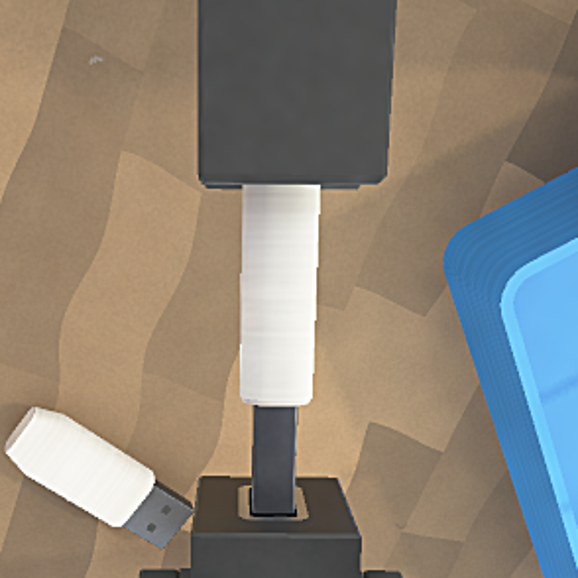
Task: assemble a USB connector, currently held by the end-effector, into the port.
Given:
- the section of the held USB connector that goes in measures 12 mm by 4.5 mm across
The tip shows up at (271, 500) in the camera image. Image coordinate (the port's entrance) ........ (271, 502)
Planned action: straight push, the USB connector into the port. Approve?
Yes. It's lined up and straight, so slide it straight in.

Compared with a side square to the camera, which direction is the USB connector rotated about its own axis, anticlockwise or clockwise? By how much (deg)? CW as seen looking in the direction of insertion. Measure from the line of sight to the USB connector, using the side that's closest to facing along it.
anticlockwise, 2 degrees
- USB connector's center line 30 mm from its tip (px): (278, 222)
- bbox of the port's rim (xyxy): [248, 487, 298, 517]
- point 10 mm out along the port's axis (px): (274, 414)

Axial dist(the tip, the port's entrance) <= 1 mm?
yes
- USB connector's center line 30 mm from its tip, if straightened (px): (278, 222)
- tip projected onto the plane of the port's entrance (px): (271, 502)
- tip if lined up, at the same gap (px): (271, 500)
